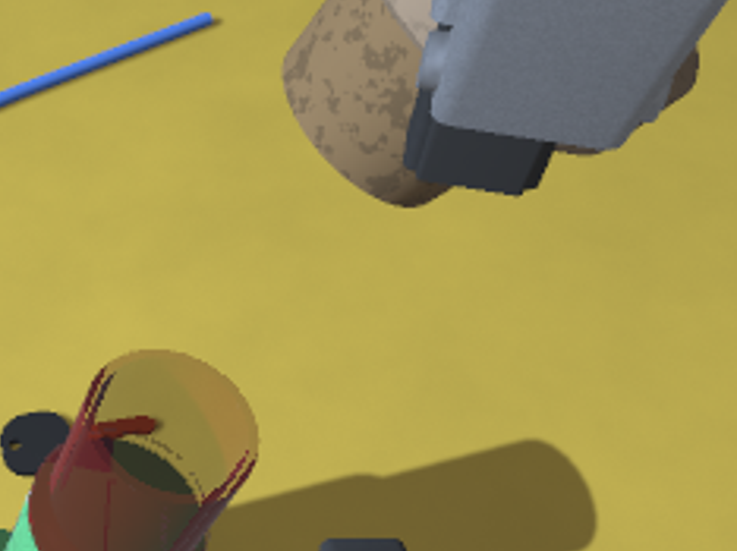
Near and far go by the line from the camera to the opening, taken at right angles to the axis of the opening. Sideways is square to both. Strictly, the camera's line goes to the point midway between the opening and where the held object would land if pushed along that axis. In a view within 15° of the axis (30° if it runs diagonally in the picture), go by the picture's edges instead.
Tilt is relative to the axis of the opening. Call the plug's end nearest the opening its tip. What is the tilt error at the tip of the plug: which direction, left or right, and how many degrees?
Left, 16°

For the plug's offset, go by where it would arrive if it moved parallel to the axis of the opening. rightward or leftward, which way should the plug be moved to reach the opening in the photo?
leftward
